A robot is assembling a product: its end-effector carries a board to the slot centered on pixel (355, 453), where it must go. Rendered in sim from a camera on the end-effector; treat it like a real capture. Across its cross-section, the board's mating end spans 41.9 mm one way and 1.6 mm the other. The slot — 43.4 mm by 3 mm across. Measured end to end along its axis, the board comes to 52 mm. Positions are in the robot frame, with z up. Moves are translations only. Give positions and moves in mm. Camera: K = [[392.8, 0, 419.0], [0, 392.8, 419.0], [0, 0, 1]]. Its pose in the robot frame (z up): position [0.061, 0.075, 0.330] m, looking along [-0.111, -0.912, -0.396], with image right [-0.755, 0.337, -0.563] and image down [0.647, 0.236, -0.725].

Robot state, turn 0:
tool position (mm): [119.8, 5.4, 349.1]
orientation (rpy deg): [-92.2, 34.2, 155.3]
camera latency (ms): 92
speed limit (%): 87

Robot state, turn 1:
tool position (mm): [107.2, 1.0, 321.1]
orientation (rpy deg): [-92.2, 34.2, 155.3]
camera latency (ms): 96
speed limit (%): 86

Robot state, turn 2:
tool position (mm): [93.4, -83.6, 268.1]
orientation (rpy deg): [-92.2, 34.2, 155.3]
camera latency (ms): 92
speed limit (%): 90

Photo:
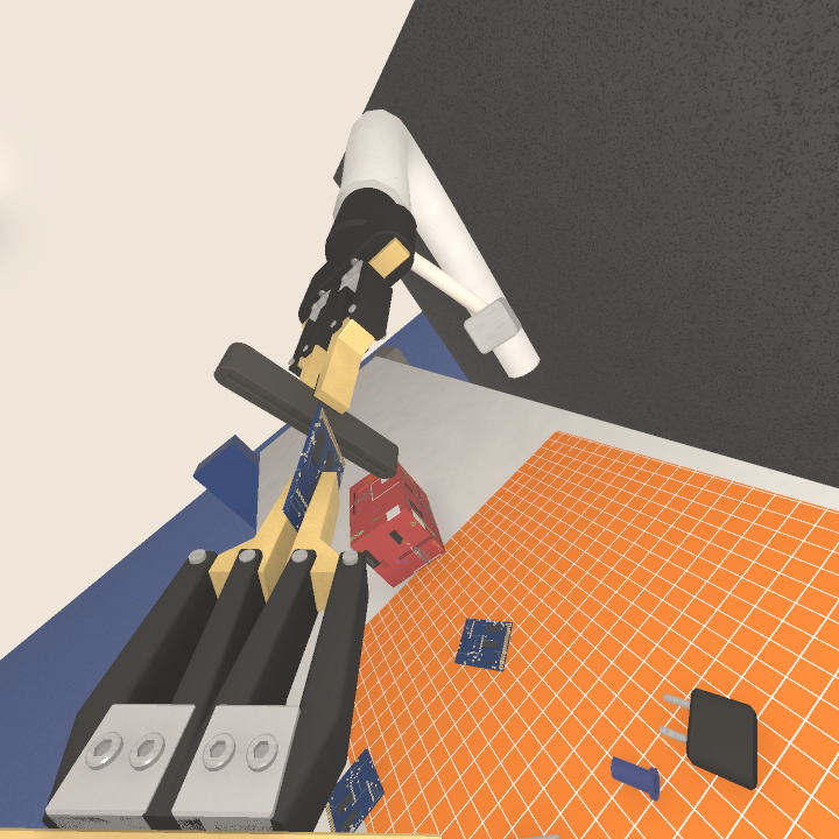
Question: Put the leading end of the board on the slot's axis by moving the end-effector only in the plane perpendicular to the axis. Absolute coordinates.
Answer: [93.3, -89.6, 250.2]

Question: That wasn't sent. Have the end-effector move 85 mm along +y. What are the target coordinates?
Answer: [93.4, 1.4, 268.1]
